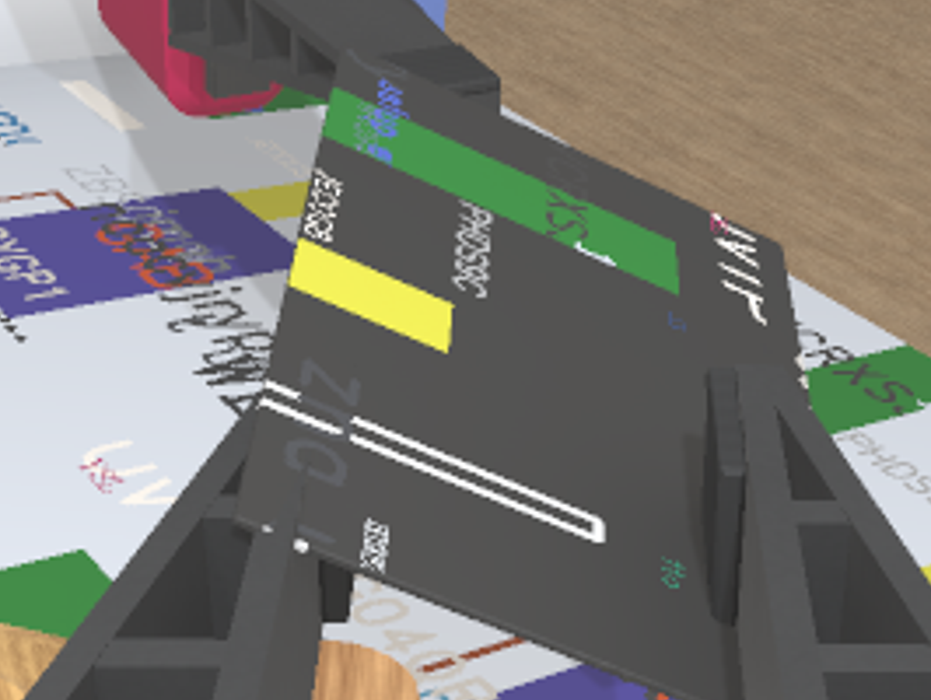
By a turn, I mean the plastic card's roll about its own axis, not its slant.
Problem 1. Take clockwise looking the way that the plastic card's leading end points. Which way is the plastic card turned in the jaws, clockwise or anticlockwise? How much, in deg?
Clockwise, 26.4°
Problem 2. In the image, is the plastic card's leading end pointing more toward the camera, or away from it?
Away
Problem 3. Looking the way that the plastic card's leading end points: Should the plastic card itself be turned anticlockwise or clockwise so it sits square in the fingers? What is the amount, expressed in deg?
Anticlockwise, 26.4°
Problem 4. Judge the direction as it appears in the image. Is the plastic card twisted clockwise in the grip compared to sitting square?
Yes
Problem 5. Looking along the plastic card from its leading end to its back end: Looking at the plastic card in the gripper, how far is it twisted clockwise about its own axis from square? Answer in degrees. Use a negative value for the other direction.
-26.4
